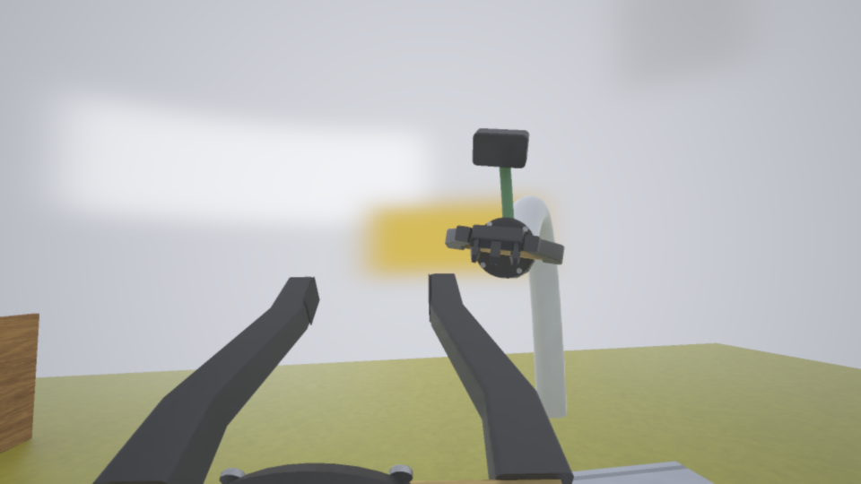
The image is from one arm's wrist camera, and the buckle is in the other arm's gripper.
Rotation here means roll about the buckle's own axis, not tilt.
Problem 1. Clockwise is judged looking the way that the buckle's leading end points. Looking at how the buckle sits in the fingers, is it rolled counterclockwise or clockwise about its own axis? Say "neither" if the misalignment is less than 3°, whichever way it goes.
neither

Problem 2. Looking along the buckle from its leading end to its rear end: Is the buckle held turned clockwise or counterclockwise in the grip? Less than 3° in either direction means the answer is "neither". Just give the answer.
neither
